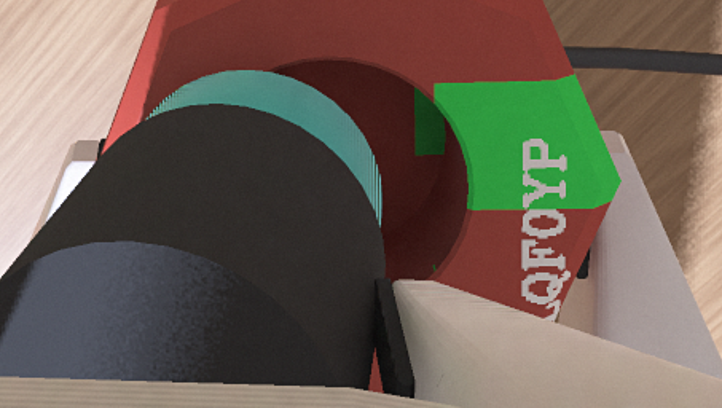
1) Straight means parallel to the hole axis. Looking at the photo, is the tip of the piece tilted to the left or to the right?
To the right.
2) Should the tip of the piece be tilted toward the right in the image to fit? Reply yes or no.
no
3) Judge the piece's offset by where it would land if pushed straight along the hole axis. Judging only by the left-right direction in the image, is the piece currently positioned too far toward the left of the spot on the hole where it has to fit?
Yes
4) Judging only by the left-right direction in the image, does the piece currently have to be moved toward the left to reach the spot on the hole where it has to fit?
No
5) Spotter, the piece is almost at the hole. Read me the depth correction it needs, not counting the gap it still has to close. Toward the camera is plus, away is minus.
-1.5 mm
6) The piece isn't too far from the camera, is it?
No, it isn't.
